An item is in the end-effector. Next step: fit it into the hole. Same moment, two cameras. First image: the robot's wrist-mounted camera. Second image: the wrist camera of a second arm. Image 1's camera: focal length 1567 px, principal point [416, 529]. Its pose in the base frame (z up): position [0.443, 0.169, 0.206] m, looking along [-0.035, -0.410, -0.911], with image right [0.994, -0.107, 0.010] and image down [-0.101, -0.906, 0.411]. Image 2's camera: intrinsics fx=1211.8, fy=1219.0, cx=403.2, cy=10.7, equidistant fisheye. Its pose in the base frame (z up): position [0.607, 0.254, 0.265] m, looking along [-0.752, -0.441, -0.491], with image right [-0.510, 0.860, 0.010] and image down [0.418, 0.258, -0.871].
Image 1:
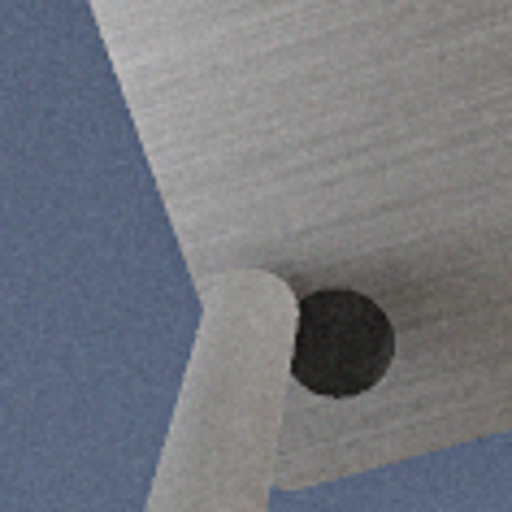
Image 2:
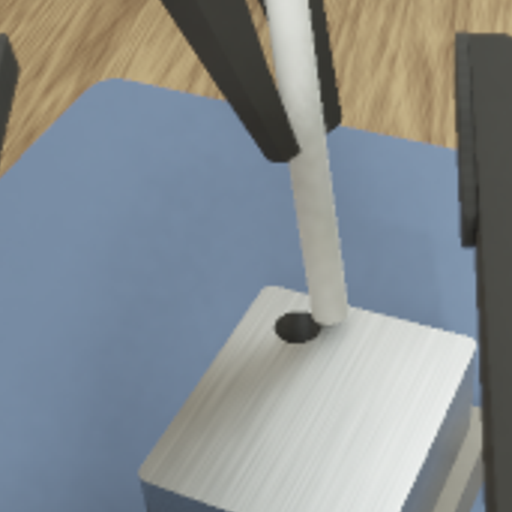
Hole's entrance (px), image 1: [337, 343]
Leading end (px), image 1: [252, 311]
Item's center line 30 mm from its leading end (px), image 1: [219, 453]
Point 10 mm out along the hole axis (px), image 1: [333, 374]
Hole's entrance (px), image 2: [297, 327]
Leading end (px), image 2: [330, 313]
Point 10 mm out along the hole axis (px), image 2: [295, 298]
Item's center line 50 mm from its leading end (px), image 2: [306, 143]
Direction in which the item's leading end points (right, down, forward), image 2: [0.08, 0.91, 0.41]
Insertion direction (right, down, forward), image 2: [-0.01, 0.87, 0.49]
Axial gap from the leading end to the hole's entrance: 1 mm
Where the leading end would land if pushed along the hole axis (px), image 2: [330, 315]
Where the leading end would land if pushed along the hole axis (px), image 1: [253, 309]
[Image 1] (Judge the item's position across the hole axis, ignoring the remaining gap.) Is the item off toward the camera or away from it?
toward
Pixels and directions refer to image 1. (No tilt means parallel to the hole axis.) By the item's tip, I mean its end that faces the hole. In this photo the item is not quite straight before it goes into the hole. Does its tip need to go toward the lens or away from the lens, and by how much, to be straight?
Away from the lens, 7°
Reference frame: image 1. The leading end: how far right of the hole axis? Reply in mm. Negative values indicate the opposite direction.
-9
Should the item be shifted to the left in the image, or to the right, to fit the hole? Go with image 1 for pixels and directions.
It should be shifted to the right.
